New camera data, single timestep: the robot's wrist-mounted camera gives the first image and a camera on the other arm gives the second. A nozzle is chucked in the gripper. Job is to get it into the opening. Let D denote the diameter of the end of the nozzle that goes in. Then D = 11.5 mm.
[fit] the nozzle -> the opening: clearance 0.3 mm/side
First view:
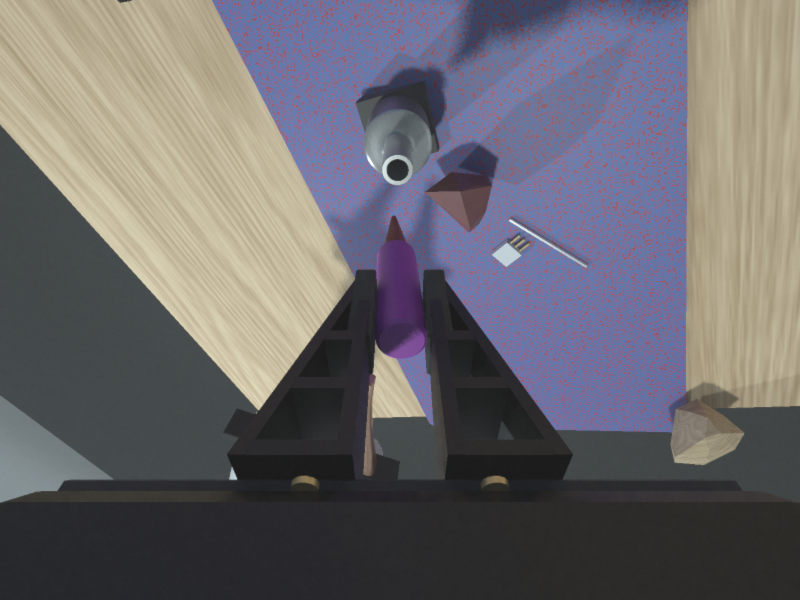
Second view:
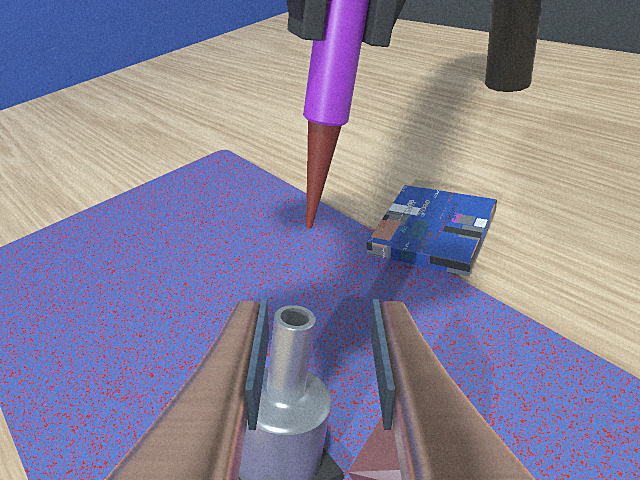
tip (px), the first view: (393, 217)
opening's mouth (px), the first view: (397, 170)
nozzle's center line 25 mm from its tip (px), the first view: (395, 241)
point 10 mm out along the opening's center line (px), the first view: (397, 176)
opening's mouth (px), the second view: (295, 316)
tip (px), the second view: (309, 227)
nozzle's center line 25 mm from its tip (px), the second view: (319, 160)
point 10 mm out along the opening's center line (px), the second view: (297, 296)
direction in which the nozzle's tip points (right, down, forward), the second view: [-0.15, 0.90, 0.41]
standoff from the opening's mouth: 44.9 mm
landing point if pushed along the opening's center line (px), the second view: (295, 326)
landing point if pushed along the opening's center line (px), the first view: (394, 181)
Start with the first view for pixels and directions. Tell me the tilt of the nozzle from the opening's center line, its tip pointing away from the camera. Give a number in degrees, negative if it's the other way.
3
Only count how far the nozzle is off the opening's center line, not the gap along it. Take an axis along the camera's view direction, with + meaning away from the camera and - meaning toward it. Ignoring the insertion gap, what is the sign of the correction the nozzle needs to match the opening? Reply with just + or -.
-
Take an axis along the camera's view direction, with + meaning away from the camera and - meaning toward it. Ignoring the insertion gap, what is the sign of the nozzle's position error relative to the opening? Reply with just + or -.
+
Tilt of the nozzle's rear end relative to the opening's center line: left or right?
right
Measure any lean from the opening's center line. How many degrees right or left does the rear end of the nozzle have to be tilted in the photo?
2° left.
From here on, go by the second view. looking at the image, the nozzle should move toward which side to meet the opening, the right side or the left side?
the left side
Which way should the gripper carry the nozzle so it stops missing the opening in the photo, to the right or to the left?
It should carry it to the left.
